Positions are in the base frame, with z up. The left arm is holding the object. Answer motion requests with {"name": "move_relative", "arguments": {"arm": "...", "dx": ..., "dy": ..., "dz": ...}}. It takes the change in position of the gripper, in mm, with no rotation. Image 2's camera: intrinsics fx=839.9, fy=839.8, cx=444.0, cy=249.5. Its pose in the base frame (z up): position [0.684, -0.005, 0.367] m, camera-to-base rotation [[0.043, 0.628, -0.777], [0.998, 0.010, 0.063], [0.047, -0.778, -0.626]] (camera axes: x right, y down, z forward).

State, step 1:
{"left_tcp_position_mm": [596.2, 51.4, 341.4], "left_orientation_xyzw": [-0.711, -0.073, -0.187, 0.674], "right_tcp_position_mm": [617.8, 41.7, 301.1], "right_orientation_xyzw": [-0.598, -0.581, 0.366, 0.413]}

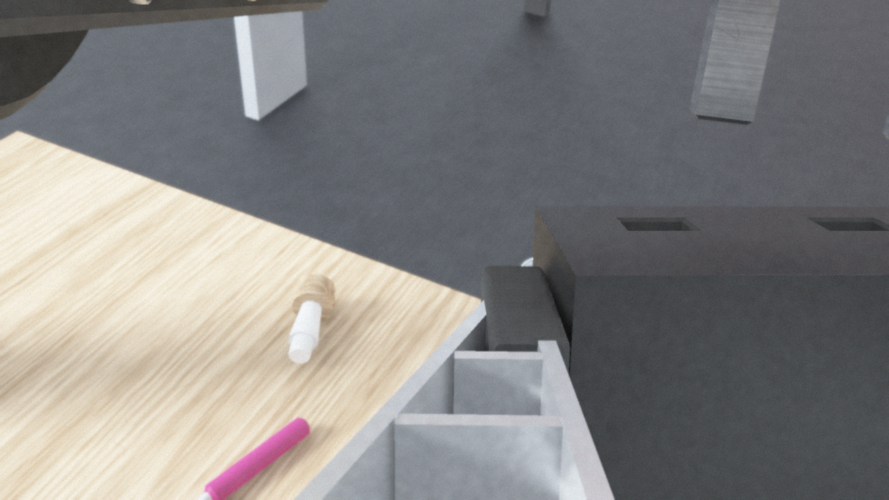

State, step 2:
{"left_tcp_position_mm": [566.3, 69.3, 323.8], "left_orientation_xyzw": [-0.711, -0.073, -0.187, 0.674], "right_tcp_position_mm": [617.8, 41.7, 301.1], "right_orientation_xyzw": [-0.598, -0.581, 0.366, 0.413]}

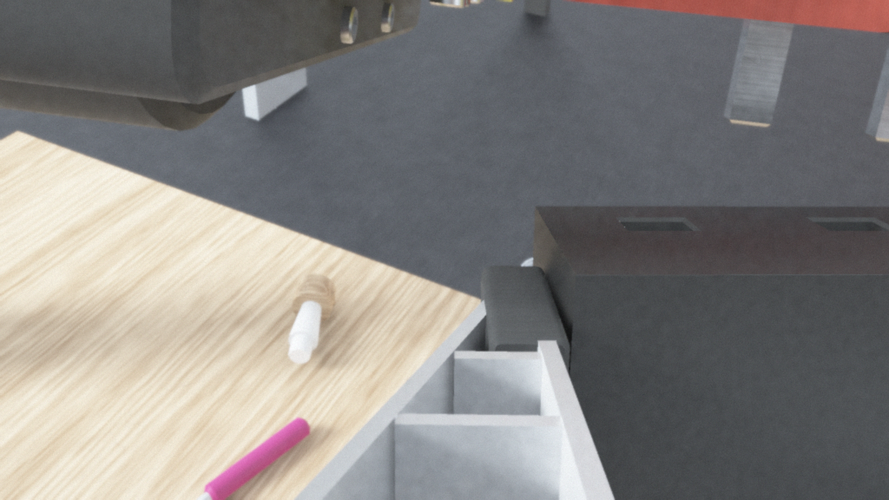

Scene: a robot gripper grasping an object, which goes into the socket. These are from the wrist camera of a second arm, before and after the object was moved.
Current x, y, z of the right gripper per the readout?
[617.8, 41.7, 301.1]
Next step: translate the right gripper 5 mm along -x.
{"name": "move_relative", "arguments": {"arm": "right", "dx": -5.0, "dy": 0.0, "dz": 0.0}}
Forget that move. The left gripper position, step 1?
[596.2, 51.4, 341.4]
